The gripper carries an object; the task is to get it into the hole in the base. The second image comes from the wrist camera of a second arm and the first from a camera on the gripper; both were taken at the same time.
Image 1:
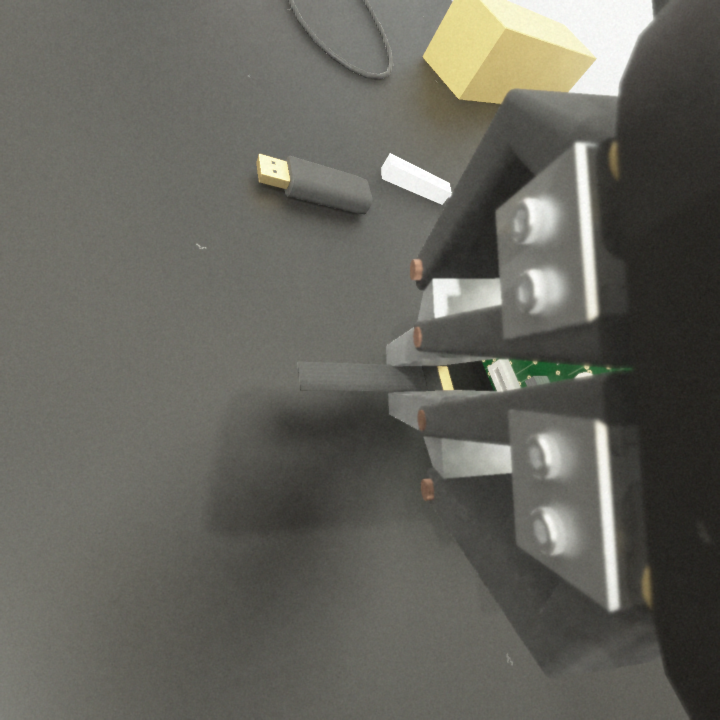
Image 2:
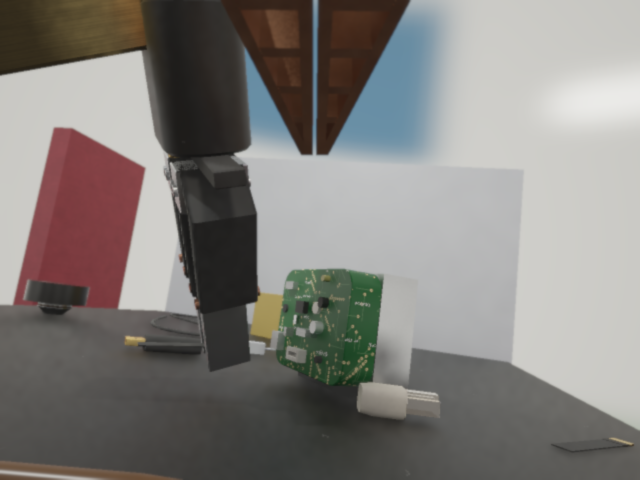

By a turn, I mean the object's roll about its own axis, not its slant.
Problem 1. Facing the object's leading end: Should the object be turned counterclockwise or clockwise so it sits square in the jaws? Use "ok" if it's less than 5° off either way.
Counterclockwise
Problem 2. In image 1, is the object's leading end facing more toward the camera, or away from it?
Away
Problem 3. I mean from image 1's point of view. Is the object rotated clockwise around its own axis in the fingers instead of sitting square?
No
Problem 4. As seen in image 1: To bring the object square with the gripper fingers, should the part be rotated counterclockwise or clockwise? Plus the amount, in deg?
Clockwise, 23.0°
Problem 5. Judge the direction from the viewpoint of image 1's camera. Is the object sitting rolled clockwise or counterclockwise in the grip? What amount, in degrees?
Counterclockwise, 23.0°
